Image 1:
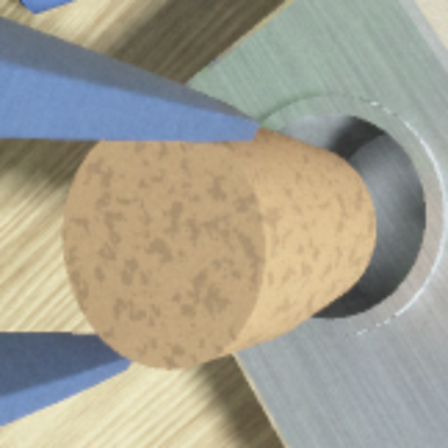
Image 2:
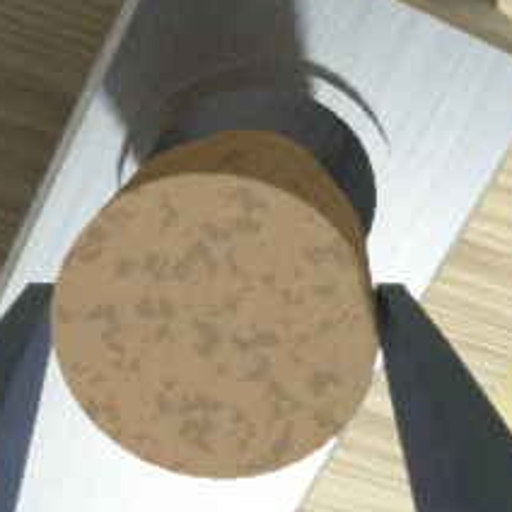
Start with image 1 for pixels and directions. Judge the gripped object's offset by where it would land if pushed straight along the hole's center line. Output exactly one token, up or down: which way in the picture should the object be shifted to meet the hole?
up
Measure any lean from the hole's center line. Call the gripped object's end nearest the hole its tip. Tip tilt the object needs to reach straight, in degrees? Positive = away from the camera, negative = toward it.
+6°
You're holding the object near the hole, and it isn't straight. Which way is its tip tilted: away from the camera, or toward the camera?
toward
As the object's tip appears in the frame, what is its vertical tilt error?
Tip tilted up
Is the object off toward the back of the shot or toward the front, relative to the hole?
Toward the back
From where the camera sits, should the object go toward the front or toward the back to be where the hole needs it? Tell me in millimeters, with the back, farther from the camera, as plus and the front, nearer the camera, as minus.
-0.8 mm
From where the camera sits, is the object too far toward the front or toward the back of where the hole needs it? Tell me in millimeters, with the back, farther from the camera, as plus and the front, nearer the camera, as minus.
+0.8 mm
